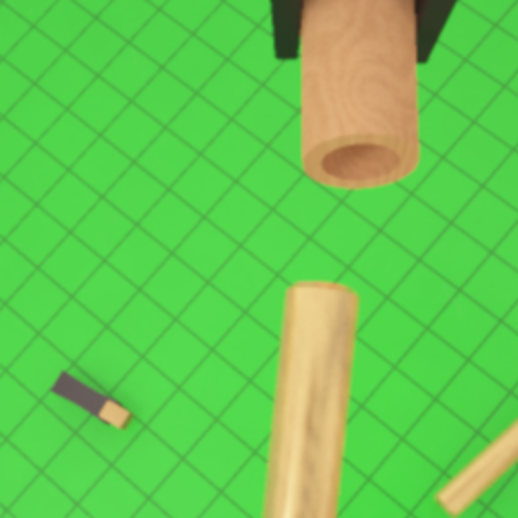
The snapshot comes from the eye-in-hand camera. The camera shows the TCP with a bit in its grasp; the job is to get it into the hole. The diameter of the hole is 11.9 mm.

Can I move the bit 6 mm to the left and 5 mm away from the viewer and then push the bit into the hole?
Not yet. That move goes the wrong way. Tilt the bit's back end 7 deg to the right and 8 deg toward the viewer, pivoting on its leading end. Shift the bit 6 mm to the right and 5 mm away from the viewer. Then guide it straight in.
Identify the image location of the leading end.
[323, 287]
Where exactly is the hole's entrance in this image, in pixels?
[360, 162]
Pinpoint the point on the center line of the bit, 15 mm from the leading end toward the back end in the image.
[312, 391]
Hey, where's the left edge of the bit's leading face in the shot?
[294, 284]
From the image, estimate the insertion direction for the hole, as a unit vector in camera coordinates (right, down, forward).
[-0.01, -0.99, 0.15]
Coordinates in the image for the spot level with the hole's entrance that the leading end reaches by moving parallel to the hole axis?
[321, 149]
